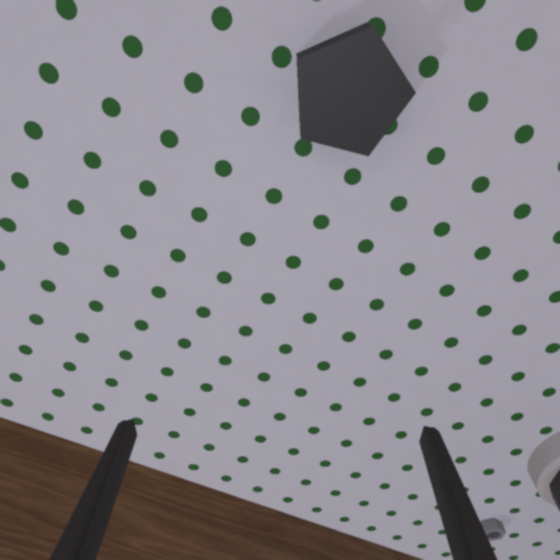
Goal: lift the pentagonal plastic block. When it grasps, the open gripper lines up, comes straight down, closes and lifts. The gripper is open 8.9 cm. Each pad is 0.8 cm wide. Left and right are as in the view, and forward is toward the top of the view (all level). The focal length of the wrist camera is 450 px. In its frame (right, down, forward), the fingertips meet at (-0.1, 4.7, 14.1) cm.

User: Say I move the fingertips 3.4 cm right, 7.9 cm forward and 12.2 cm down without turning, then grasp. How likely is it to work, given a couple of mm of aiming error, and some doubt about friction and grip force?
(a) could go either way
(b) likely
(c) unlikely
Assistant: b
